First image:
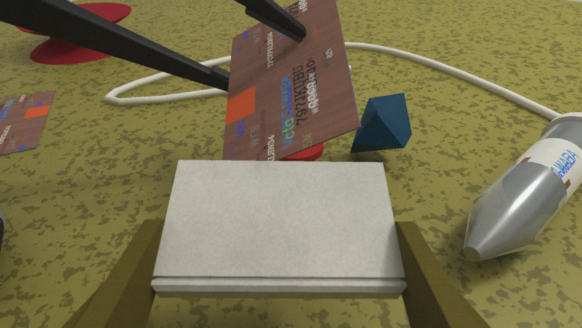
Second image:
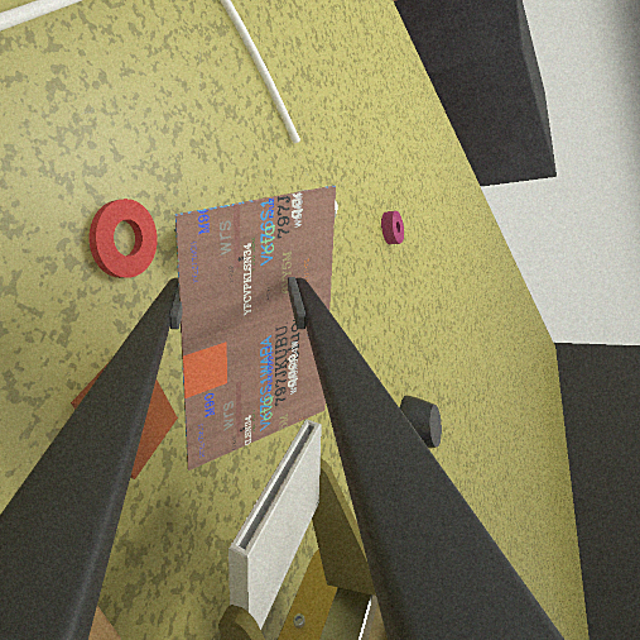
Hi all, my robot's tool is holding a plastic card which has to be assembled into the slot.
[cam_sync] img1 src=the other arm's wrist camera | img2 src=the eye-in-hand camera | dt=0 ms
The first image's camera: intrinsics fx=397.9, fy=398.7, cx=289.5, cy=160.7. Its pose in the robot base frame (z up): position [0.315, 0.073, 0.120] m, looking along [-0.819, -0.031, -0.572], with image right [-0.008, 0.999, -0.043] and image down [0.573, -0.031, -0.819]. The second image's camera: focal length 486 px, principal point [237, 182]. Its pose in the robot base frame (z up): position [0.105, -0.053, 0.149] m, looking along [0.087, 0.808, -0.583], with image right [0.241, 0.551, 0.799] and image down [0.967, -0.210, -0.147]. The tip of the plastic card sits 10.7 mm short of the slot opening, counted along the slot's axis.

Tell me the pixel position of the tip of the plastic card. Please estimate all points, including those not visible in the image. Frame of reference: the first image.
[285, 157]
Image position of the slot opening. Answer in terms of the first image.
[281, 167]
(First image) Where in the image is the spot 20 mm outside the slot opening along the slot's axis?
[281, 119]
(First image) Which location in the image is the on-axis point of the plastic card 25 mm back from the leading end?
[283, 104]
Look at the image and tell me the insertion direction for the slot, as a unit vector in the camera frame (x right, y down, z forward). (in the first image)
[0.00, 0.78, -0.63]
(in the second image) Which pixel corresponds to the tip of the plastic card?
[261, 437]
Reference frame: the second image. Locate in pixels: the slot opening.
[281, 476]
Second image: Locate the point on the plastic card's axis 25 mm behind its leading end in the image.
[261, 375]
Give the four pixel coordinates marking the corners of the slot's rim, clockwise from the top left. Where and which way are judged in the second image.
[308, 423], [313, 425], [245, 547], [238, 543]
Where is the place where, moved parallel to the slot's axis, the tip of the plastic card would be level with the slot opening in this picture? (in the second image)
[261, 464]
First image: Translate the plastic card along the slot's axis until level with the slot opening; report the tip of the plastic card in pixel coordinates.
[285, 183]
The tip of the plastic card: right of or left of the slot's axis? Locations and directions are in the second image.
left
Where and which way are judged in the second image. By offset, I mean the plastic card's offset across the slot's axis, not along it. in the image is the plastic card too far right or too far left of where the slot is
too far left
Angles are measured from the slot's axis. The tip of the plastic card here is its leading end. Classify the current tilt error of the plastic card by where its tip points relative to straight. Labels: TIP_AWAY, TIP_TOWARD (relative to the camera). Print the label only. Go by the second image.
TIP_AWAY
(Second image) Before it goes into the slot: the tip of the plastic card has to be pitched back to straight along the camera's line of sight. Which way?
Toward the lens
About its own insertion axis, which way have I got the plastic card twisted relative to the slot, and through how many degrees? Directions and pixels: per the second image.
Clockwise, through 32 degrees.
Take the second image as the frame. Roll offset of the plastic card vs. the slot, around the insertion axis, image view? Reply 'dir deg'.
cw 32
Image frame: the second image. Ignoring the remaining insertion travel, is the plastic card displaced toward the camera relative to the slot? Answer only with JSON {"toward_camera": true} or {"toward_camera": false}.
{"toward_camera": false}
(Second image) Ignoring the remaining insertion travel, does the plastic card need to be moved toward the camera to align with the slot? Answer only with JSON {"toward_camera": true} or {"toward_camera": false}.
{"toward_camera": true}
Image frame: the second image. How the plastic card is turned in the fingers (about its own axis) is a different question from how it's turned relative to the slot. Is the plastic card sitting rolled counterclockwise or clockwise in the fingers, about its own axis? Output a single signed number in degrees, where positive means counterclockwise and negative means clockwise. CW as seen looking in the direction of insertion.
+28
